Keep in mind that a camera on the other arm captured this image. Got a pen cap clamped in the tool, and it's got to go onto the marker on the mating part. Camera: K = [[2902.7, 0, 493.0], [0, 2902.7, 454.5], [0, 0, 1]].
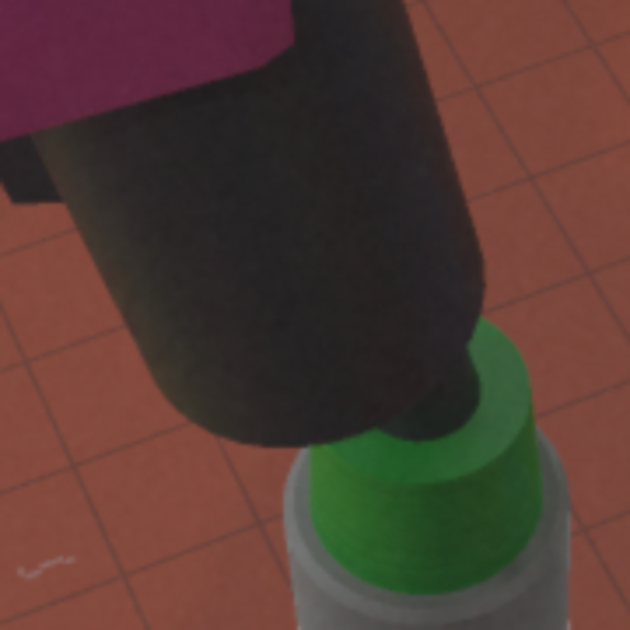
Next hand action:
Swing the pen cap's rear end 10 deg right, pivoting on its leading end. Move the pen cap 4.8 mm right and 1.8 mm farther from the camera. Then push it straight on.
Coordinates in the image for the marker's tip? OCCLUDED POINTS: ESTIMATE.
x=415, y=315
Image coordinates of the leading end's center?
x=313, y=302
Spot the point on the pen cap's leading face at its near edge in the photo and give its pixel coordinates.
x=323, y=448
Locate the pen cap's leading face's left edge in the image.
x=142, y=334
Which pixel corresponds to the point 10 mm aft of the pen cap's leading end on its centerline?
x=260, y=170
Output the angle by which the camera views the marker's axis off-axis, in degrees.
37
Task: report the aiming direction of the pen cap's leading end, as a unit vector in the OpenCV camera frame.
[0.18, 0.53, 0.83]
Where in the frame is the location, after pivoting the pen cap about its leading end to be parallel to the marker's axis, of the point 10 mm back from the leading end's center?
x=297, y=163
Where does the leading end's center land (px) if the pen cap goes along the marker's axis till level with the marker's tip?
x=318, y=353
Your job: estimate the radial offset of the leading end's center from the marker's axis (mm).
5.1
